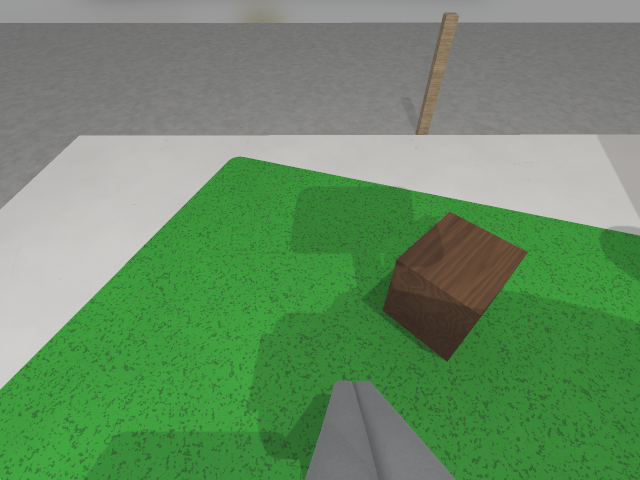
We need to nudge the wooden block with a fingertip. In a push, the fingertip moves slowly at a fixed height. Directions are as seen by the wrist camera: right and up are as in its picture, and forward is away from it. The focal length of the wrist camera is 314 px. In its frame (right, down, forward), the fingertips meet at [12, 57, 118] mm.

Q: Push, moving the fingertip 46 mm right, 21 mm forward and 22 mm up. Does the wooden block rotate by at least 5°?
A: Yes
